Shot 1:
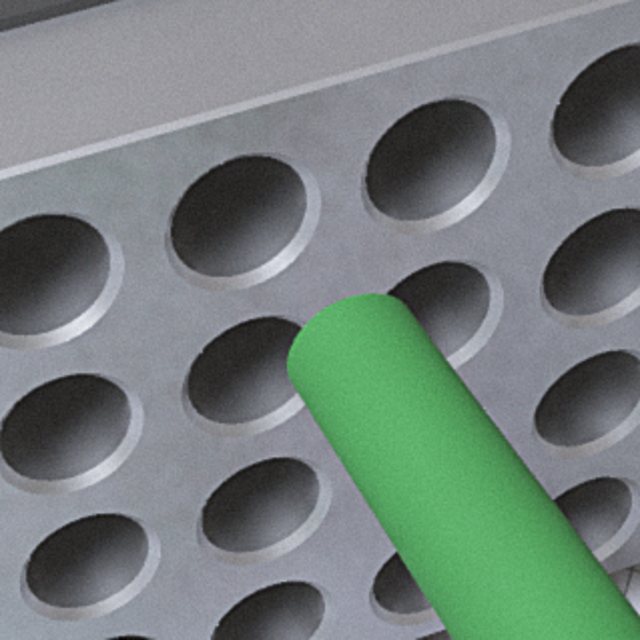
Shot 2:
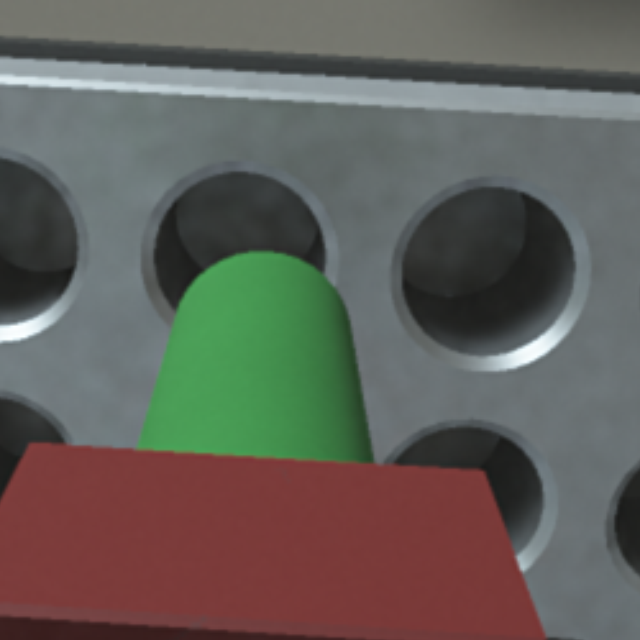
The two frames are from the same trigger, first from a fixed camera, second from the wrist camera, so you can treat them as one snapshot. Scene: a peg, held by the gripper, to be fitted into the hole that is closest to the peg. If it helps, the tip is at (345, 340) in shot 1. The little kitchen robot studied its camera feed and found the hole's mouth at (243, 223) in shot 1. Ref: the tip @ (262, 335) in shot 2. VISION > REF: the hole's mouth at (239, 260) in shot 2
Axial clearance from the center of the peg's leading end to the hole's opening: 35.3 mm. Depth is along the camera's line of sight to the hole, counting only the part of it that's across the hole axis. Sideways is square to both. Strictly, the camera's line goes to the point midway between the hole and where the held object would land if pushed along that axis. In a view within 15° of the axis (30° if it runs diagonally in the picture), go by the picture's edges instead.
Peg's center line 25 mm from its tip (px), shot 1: (412, 437)
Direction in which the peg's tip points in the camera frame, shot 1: [-0.28, -0.55, 0.79]
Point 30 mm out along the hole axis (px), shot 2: (231, 303)
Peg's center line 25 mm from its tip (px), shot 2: (258, 396)
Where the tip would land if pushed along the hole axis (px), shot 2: (266, 279)
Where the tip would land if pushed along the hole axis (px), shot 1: (266, 228)
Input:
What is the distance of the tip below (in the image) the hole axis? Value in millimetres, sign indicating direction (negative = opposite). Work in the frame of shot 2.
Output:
+3
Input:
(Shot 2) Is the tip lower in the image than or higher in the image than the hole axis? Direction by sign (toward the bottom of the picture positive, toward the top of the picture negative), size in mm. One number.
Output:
+3
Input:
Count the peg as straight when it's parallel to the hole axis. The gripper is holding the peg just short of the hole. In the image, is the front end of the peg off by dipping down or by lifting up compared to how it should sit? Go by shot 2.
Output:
up
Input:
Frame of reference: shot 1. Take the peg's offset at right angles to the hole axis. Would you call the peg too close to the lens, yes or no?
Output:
No
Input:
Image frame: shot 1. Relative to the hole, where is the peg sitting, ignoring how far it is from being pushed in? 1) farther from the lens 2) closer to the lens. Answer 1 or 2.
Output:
1
